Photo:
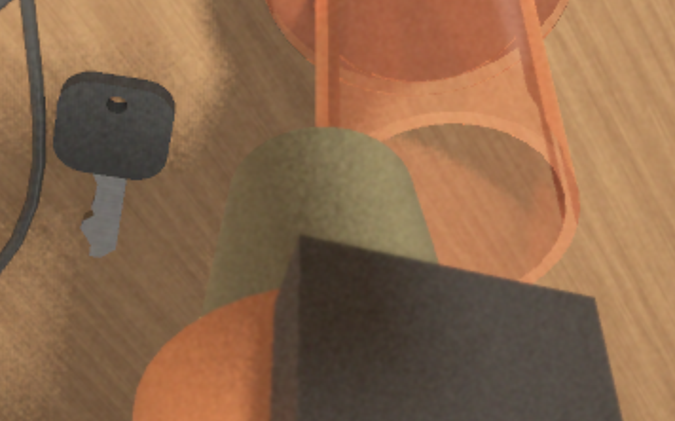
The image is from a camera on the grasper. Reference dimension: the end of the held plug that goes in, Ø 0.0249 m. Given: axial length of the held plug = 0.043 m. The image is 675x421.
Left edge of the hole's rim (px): (329, 222)
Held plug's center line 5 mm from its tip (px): (322, 231)
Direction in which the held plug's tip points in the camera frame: [-0.01, -0.62, 0.78]
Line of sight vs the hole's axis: 42°
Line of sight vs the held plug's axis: 43°
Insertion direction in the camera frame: [0.02, -0.59, 0.81]
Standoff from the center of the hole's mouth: 2.3 mm
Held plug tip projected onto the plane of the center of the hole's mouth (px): (320, 183)
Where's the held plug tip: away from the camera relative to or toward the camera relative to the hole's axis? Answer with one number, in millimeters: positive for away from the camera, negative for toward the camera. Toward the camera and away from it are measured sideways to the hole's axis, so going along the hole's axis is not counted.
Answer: -5.6
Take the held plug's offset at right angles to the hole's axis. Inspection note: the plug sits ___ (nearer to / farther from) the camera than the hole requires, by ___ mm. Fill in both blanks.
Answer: Nearer to, 5.6 mm
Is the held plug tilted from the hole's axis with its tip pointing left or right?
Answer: Left
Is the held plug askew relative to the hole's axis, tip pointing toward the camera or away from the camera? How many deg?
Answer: 3° toward
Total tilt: 3°
